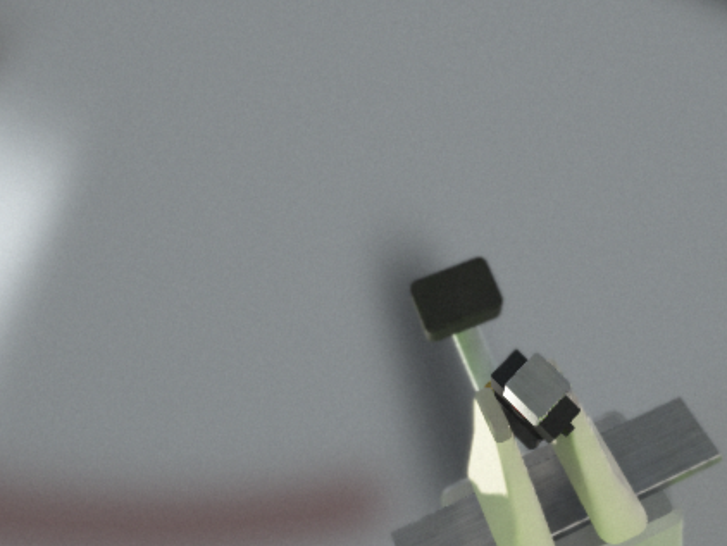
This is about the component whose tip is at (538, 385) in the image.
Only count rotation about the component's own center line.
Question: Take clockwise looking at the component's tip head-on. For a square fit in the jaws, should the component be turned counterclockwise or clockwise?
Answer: clockwise

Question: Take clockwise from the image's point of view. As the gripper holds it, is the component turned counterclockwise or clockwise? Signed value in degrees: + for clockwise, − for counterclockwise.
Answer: -21

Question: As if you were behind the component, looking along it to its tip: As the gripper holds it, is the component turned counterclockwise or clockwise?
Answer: clockwise

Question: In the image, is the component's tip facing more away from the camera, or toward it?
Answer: toward
